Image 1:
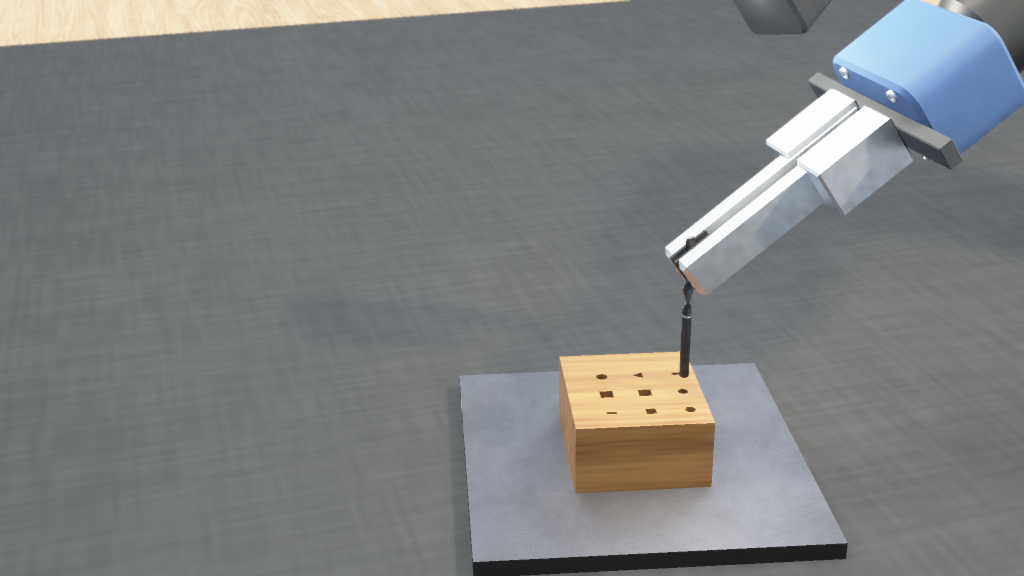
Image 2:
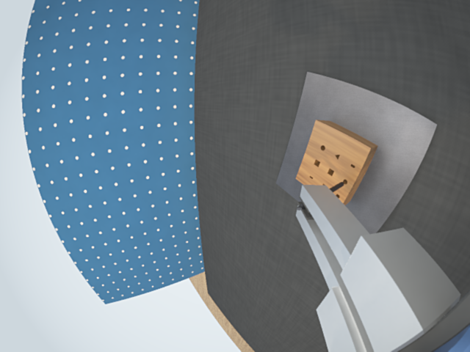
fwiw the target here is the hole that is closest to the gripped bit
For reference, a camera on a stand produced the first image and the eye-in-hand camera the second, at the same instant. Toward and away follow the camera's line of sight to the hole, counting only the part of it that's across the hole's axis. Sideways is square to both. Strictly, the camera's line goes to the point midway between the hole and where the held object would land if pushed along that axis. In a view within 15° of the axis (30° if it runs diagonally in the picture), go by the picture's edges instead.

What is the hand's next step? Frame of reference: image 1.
It's lined up and straight, so push it straight in.

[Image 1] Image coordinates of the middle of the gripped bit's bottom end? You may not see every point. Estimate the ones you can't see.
(683, 376)

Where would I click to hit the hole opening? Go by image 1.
(683, 391)

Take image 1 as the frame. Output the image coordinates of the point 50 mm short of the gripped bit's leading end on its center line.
(689, 258)

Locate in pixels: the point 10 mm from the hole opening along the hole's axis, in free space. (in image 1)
(684, 368)

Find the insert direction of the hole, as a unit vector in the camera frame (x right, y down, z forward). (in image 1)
[0.01, 0.91, 0.41]

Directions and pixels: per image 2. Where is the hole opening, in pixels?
(345, 182)

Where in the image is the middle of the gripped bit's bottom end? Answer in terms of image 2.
(342, 183)

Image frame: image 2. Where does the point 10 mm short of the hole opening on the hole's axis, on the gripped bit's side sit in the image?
(340, 184)

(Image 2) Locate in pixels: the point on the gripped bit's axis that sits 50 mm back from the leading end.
(308, 204)

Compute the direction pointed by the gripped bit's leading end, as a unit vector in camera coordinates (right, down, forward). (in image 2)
[0.82, -0.20, 0.54]

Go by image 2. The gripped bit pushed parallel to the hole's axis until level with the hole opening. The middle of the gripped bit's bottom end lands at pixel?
(345, 182)

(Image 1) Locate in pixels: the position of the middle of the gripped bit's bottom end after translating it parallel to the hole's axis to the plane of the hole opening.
(683, 391)
